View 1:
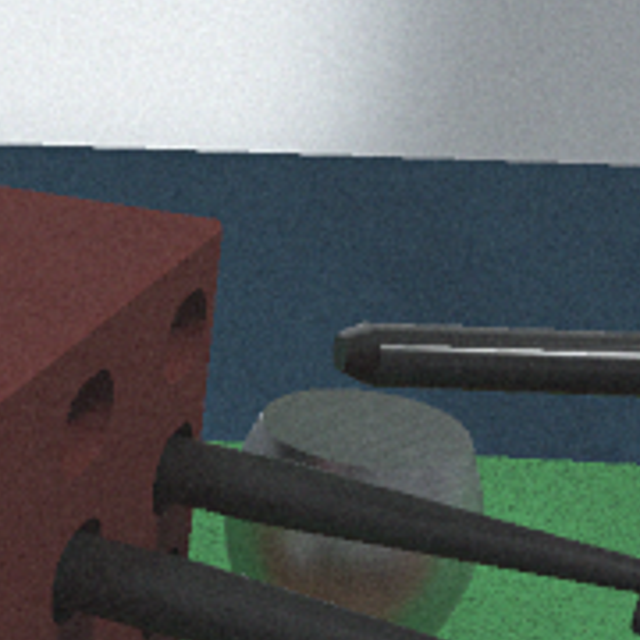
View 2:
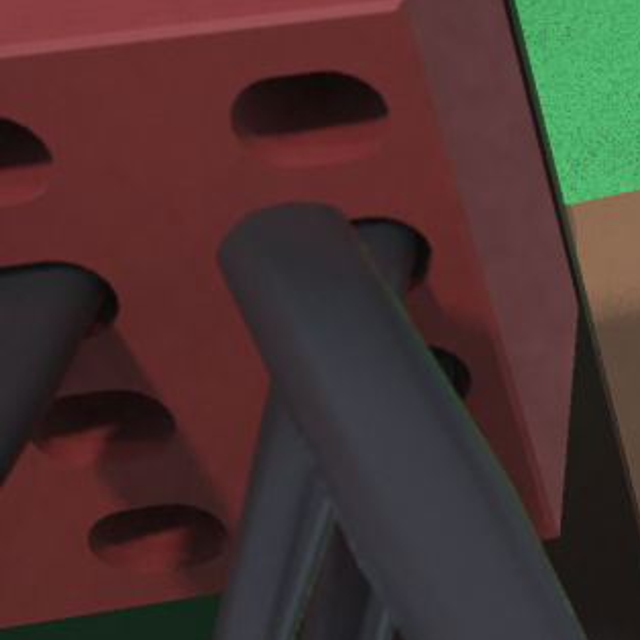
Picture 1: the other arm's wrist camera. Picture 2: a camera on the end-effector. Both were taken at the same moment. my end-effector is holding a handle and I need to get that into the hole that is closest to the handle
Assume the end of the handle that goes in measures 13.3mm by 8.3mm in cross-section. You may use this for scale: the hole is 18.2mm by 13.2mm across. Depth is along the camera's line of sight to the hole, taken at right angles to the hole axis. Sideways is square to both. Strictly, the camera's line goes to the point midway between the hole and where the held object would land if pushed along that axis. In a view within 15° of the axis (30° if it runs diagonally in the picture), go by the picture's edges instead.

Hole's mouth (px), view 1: (186, 336)
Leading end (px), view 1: (339, 353)
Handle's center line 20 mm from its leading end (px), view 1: (481, 358)
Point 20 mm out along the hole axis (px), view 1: (319, 361)
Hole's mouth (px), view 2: (311, 119)
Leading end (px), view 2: (274, 224)
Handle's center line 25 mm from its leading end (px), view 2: (345, 355)
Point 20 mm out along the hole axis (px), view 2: (273, 222)
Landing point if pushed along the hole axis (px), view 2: (316, 108)
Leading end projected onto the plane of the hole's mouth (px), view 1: (189, 324)

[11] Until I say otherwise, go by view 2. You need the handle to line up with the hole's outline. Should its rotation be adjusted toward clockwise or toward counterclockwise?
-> It should be adjusted toward counterclockwise.

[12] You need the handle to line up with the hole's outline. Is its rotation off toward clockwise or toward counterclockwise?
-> It's off toward clockwise.

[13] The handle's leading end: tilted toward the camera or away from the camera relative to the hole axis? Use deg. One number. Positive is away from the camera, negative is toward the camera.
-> 14

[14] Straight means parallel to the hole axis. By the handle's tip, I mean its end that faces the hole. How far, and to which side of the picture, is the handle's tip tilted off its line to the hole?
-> 23° to the left

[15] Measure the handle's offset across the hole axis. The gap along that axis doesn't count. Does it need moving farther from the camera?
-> Yes.

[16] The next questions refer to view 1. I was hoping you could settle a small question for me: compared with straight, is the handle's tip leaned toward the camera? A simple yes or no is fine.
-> Yes

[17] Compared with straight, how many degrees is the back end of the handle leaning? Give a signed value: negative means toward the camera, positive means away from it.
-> +26°
